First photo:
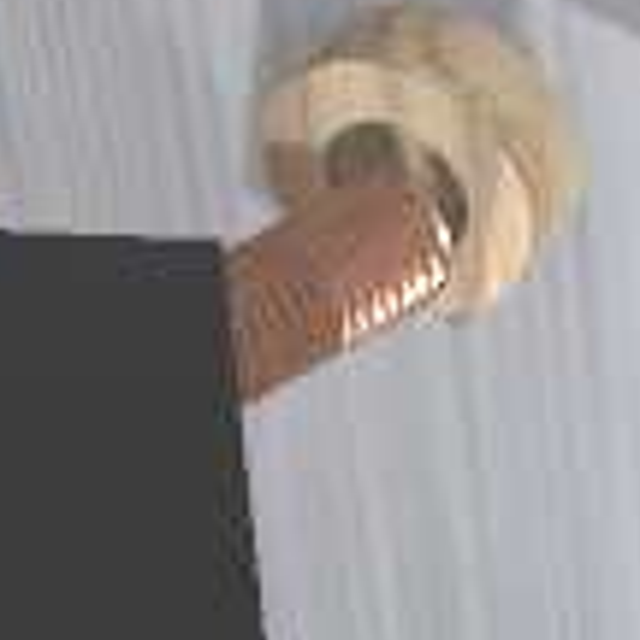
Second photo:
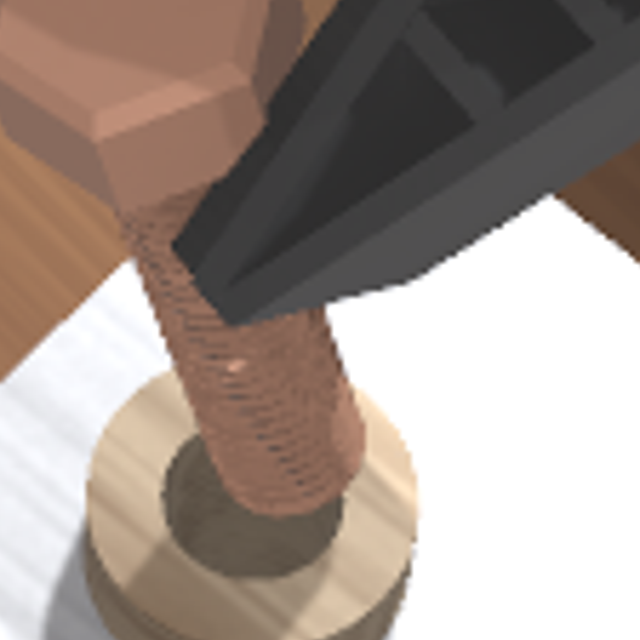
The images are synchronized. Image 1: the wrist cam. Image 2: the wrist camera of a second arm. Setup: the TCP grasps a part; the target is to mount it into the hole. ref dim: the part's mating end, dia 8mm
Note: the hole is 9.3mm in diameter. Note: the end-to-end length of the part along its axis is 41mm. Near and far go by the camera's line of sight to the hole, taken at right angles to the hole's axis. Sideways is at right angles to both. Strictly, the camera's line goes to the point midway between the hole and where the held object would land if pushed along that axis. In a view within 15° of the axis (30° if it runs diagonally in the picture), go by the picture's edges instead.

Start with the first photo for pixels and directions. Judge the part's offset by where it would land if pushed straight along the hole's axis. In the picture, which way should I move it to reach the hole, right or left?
left
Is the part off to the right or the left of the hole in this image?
The right
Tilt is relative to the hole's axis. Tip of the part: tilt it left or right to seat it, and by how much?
Left by 13°
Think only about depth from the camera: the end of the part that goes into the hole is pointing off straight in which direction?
Away from the camera
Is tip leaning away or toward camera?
away
